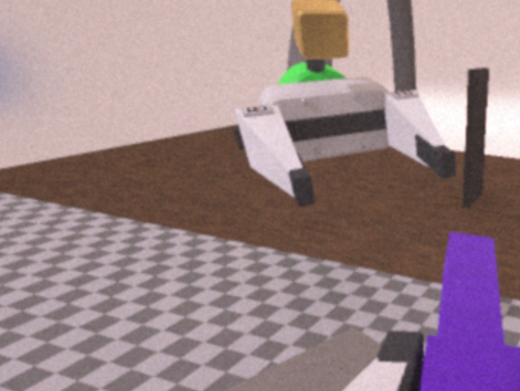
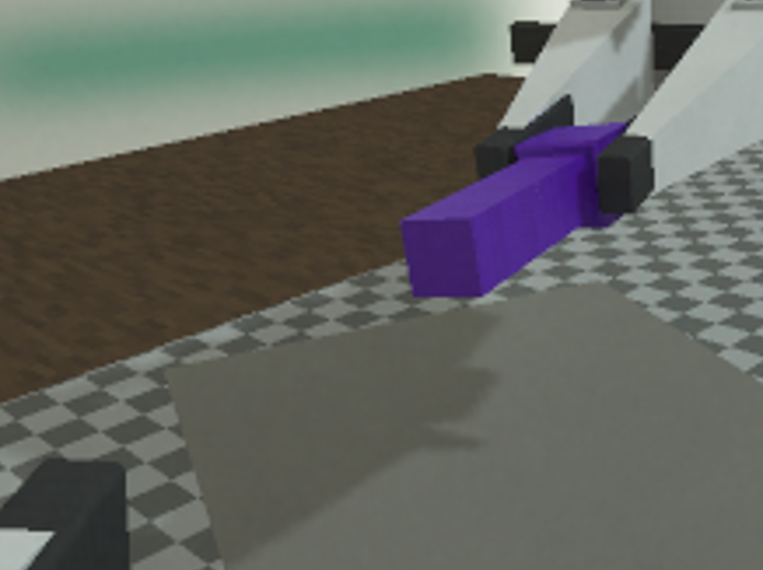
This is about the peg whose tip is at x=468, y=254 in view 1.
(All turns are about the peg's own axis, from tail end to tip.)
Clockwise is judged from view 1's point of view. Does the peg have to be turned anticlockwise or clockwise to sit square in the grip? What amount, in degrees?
Anticlockwise, 7.5°
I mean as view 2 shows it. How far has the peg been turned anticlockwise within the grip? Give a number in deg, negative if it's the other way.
+7.5
